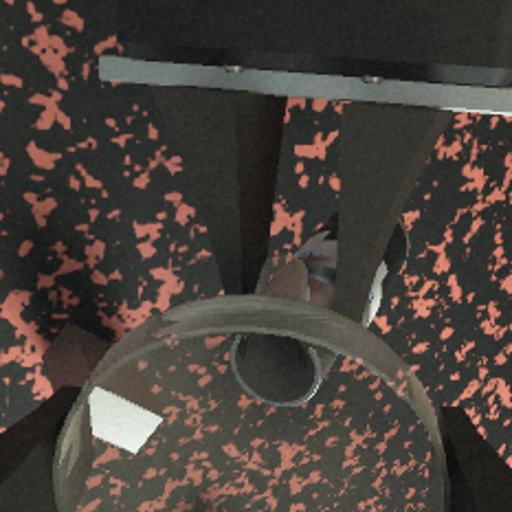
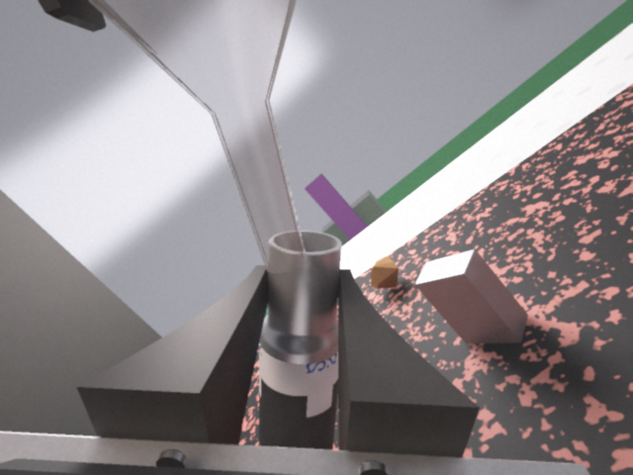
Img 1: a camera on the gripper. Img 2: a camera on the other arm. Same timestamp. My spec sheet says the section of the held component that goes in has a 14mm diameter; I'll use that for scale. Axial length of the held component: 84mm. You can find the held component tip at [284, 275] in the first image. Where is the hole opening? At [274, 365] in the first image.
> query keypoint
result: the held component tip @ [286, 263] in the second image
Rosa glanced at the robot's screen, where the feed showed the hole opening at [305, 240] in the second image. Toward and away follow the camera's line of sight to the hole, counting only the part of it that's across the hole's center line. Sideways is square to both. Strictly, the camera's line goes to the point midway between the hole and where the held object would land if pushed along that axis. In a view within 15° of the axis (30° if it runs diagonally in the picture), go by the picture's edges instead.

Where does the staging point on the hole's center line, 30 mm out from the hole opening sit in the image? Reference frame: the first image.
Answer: [227, 428]
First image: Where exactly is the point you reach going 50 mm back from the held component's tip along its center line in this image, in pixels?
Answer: [268, 380]
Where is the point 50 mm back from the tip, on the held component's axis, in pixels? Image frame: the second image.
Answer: [227, 64]
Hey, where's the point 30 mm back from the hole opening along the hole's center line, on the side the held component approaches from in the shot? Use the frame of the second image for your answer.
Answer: [309, 152]
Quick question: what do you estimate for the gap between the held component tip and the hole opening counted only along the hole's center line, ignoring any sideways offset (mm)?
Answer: 2.3 mm
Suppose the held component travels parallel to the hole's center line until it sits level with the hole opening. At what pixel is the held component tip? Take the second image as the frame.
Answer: [286, 271]
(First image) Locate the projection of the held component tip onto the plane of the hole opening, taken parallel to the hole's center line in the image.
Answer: [287, 271]
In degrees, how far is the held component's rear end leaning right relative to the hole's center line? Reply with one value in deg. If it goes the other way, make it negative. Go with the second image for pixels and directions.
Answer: -16.9
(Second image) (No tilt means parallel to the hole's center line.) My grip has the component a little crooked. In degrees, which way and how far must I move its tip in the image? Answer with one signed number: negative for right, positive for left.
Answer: 16.9°
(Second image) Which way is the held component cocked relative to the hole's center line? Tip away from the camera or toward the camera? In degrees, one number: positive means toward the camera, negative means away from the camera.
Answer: -0.1
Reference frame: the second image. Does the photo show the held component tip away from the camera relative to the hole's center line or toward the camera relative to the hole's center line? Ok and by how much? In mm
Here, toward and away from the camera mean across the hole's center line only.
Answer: Toward, 26.8 mm
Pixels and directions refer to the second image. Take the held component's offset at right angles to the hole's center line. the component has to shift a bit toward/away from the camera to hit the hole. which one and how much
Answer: away, 26.8 mm
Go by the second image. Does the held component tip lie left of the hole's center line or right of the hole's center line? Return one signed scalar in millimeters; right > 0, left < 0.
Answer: -5.5
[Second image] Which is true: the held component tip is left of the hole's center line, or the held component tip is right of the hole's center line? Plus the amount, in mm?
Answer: Left, 5.5 mm
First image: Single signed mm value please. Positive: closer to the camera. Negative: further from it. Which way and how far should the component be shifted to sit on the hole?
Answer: -24.5
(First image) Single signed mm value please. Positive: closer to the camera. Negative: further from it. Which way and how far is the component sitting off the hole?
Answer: 24.5
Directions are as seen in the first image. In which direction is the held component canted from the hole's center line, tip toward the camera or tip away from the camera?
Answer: Away
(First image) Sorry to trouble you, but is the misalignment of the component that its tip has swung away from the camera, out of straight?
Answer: Yes
